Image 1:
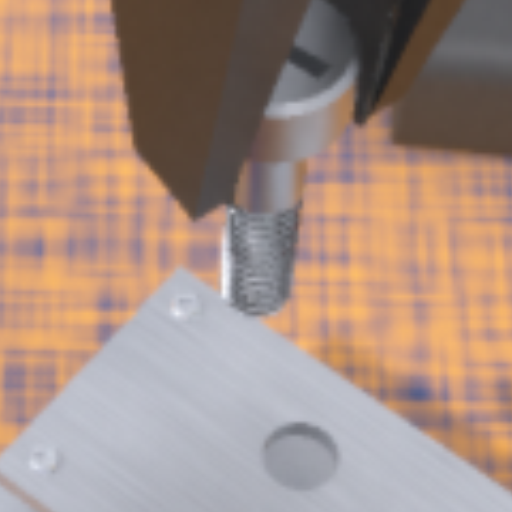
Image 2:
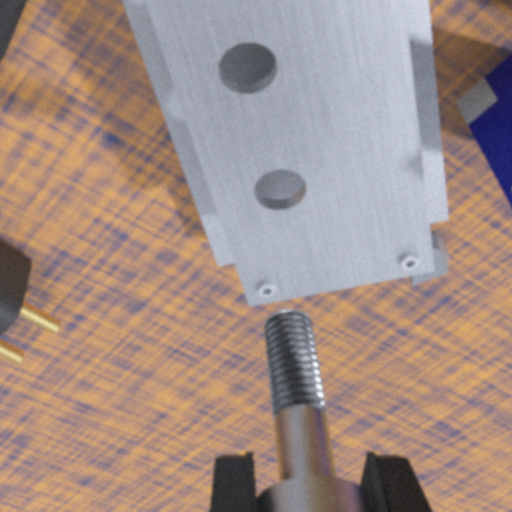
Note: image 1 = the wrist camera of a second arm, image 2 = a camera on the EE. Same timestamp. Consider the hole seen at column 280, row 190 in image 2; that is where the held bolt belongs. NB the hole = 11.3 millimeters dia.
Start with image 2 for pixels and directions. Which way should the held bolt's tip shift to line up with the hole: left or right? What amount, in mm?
right, 2.5 mm
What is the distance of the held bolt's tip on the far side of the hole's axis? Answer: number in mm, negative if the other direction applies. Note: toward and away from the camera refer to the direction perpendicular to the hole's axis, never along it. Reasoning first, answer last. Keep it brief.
Image 2: leading end at [287, 322], hole at [280, 190]
Image 1: leading end at [255, 291], hole at [300, 456]
Let g be the gap along the axis, d the offset away from image 2's camera, and s the offset to the right in image 2
s ≈ -2.5 mm
In image 2 it looks 26.6 mm out along the axis: 0.64 g + 0.77 d + 0.01 s = 26.6
In image 1 it looks -11.5 mm across the axis (right is positive): -0.87 d - 0.5 s = -11.5
Solving: g = 24.0 mm, d = 14.7 mm
Final answer: 14.7
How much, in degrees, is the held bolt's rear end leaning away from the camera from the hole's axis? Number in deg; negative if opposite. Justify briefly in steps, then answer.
If it were straight, the held bolt would be seen about 50° from end-on
It's seen about 53° from end-on
Its rear end leans 53 - 50 = 3° farther from the camera, so its leading end points closer to the camera
Final answer: 3
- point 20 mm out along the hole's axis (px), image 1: [319, 383]
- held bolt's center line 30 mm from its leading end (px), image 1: [270, 138]
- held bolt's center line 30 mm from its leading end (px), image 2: [306, 464]
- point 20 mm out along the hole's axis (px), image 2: [290, 255]
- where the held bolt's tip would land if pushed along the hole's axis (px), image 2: [276, 241]
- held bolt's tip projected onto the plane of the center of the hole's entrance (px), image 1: [238, 384]
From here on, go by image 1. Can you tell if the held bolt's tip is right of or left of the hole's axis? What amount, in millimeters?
left, 11.1 mm
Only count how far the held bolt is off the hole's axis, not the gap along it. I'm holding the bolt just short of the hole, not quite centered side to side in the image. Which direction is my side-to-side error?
Leftward.
